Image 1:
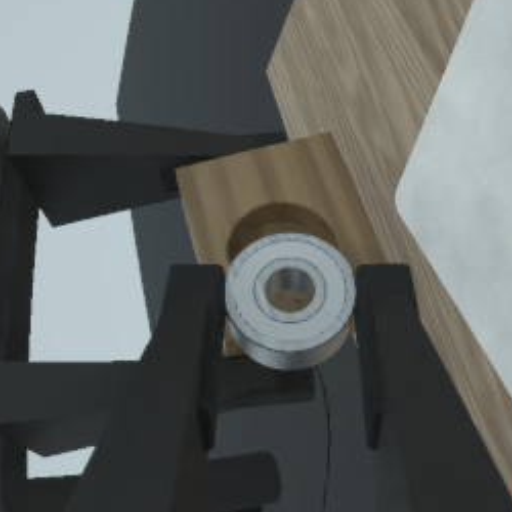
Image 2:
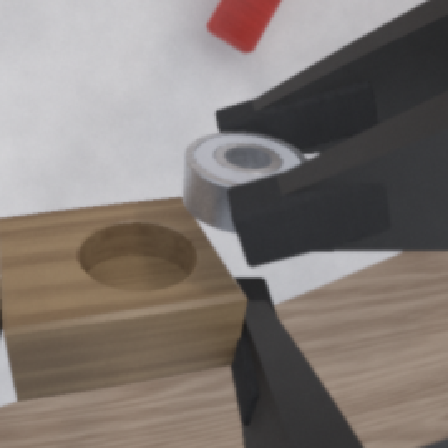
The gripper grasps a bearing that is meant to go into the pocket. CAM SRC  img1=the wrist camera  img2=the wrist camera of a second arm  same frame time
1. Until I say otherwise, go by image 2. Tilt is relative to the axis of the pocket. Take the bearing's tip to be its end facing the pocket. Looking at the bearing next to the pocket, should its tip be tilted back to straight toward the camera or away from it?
Its tip should be tilted back toward the camera.
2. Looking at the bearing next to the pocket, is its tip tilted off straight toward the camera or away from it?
Its tip is tilted off away from the camera.
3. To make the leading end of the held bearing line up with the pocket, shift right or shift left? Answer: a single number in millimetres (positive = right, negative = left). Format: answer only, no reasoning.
-18.8
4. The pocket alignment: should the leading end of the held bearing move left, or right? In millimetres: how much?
18.8 mm left
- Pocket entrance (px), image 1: (283, 249)
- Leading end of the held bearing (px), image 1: (289, 310)
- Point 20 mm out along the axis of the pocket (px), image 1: (286, 197)
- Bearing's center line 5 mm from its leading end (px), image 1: (289, 298)
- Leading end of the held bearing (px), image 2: (243, 199)
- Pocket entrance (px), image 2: (138, 252)
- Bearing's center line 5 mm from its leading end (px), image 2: (246, 175)
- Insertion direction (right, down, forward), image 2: [0.00, 0.79, 0.62]
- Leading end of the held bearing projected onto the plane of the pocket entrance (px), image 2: (235, 254)
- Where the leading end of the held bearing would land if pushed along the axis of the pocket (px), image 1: (287, 334)
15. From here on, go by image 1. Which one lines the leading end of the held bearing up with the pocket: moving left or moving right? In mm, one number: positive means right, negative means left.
-2.1
